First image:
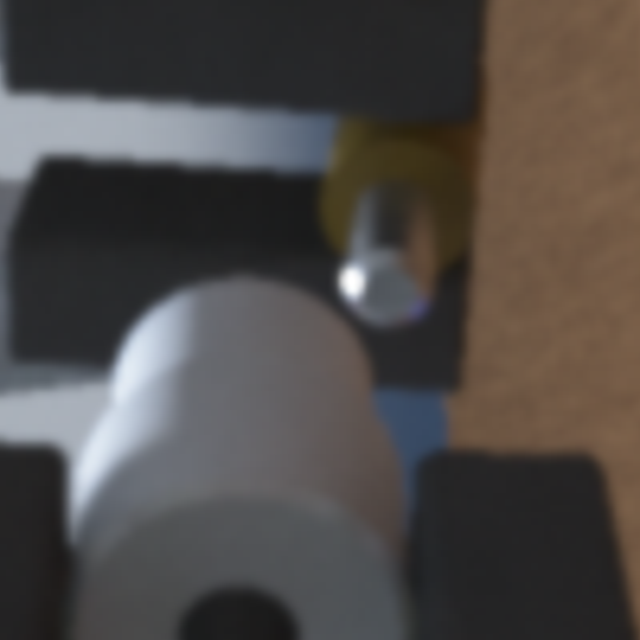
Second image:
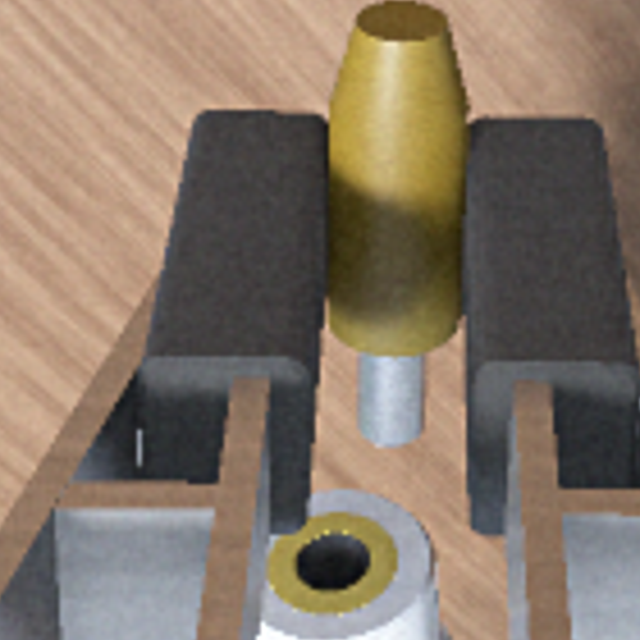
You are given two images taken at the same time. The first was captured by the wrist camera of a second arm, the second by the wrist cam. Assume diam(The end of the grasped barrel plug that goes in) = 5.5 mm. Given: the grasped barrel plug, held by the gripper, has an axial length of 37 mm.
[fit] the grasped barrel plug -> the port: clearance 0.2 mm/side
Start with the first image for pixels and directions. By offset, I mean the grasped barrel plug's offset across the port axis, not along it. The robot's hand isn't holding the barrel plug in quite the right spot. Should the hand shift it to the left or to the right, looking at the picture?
It should shift it to the left.
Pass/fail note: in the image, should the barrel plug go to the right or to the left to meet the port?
To the left
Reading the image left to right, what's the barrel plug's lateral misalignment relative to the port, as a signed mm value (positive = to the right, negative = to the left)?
+9.1 mm
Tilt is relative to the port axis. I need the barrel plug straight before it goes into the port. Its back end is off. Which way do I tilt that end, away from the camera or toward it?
Away from the camera.
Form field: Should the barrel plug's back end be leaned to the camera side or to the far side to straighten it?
The back end should be leaned 3.6° to the far side.
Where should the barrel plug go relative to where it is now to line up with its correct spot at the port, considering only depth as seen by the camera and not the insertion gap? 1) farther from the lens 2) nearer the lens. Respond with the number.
1
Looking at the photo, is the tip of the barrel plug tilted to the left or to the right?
To the left.
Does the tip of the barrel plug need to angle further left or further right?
Further right
